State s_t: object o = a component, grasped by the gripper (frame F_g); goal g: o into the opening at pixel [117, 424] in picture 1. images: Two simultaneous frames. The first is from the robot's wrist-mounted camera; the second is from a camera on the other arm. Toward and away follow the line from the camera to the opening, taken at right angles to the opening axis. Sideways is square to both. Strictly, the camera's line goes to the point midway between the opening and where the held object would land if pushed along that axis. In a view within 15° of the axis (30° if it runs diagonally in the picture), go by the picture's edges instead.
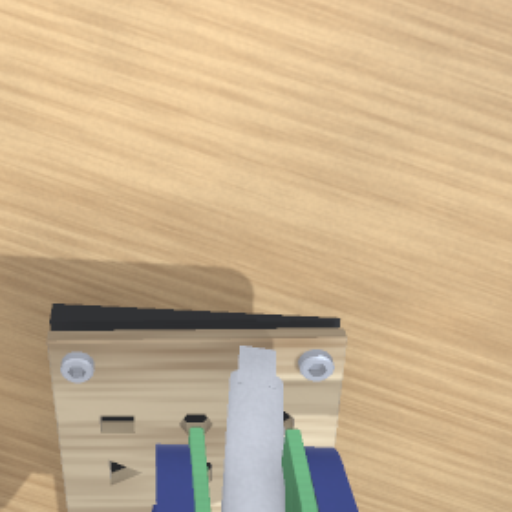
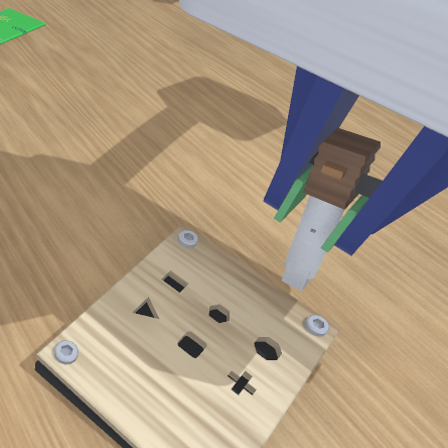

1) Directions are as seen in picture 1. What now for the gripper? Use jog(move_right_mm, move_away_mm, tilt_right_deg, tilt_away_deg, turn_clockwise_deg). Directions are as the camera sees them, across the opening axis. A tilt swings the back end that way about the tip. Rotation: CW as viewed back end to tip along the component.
jog(-26.8, 21.7, 10, 1, -2)
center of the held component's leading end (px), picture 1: (256, 356)
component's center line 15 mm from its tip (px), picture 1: (255, 431)
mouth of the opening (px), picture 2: (175, 281)
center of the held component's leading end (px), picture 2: (294, 282)
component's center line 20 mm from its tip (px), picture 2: (315, 231)
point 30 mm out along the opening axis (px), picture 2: (205, 212)
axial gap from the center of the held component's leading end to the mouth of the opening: 4.2 mm
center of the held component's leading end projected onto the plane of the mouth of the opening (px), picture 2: (288, 290)
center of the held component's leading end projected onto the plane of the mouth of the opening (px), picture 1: (253, 337)
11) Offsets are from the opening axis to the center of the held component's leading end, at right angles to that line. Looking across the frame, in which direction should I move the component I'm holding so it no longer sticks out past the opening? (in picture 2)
To the left.
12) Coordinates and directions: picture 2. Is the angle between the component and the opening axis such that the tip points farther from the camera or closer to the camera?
closer
